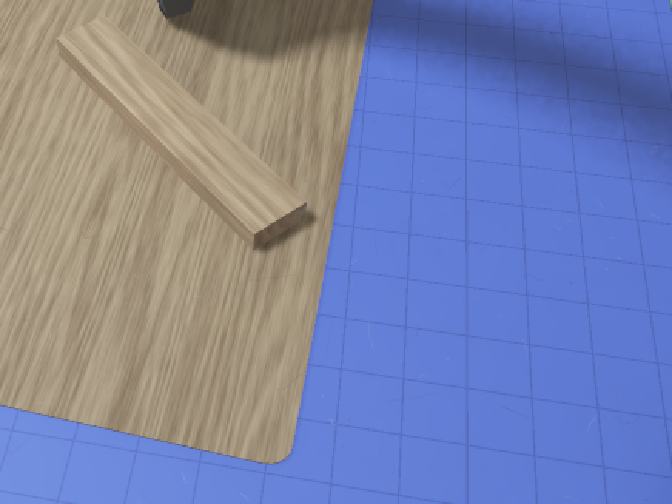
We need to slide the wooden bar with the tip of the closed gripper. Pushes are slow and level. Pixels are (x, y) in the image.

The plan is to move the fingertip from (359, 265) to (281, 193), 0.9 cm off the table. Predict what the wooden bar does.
It slides along with almost no turn.
